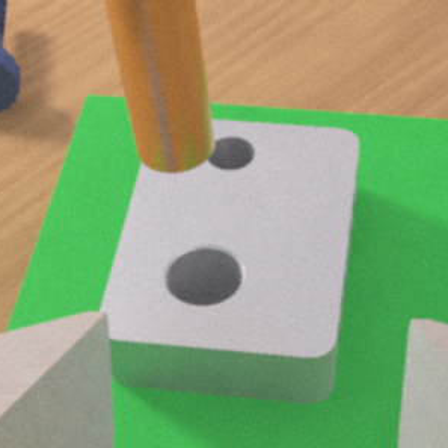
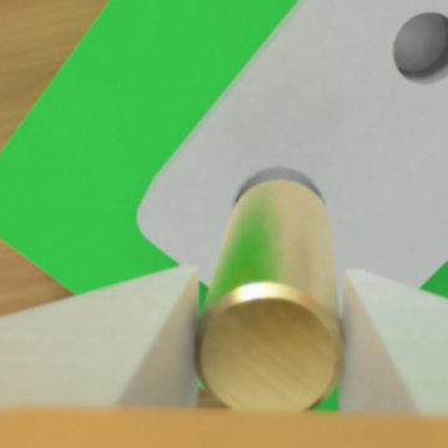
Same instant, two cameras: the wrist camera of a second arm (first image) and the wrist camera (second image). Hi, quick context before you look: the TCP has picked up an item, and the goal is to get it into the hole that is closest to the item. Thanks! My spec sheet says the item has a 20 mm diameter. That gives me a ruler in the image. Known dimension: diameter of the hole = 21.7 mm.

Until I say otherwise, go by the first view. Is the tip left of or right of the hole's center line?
left

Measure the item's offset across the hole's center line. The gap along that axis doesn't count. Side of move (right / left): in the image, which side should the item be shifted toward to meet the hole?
Right

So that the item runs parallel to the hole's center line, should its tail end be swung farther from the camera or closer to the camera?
closer

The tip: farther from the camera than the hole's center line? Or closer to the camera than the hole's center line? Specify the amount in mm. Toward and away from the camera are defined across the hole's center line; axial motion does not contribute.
8.2 mm farther

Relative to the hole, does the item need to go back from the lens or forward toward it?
Forward toward the lens, 8.2 mm.

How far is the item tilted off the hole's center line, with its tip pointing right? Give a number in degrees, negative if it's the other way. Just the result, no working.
+3
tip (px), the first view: (176, 150)
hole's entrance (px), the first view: (204, 274)
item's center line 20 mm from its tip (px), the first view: (164, 83)
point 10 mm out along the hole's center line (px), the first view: (201, 250)
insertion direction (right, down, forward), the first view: [0.03, 0.54, 0.84]
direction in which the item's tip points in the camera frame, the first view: [0.07, 0.56, 0.83]
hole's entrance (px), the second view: (278, 214)
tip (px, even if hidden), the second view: (280, 229)
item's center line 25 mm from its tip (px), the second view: (276, 269)
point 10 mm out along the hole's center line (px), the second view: (278, 227)
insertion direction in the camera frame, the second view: [0.01, -0.46, 0.89]
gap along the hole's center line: 38.5 mm
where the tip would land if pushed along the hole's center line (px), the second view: (280, 177)
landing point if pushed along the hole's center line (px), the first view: (189, 254)
